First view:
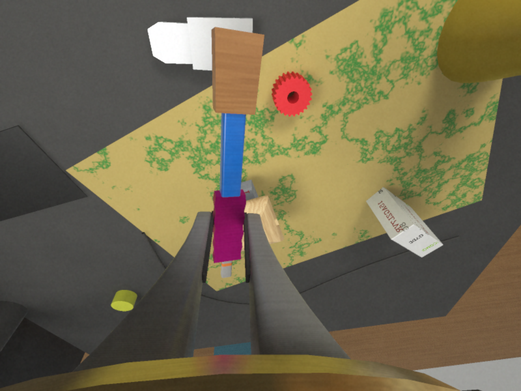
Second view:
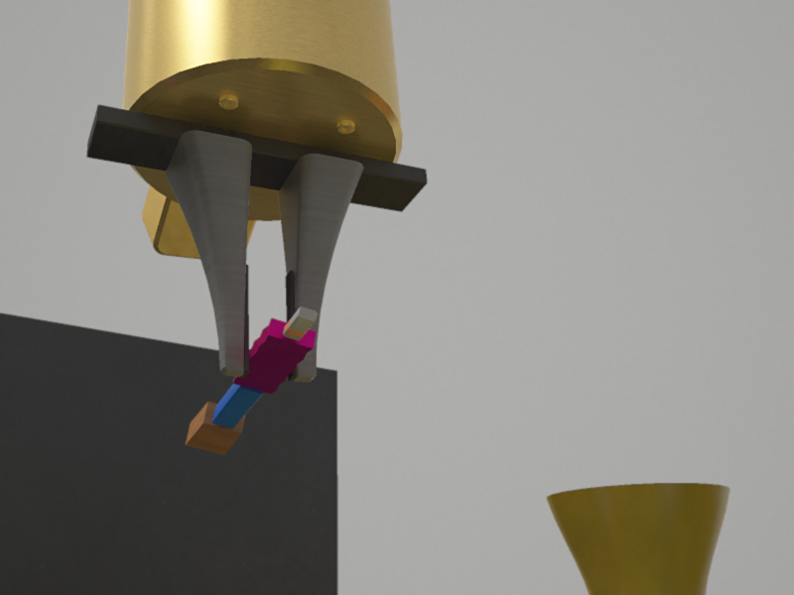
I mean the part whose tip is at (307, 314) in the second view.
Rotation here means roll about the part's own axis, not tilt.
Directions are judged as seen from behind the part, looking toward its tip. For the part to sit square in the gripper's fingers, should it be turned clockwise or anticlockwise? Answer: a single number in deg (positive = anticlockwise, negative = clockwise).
-11.9
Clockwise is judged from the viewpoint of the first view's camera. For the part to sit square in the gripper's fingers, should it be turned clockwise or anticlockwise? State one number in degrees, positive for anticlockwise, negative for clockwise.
-11.9
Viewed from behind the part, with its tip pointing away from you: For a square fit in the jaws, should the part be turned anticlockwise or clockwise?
Clockwise
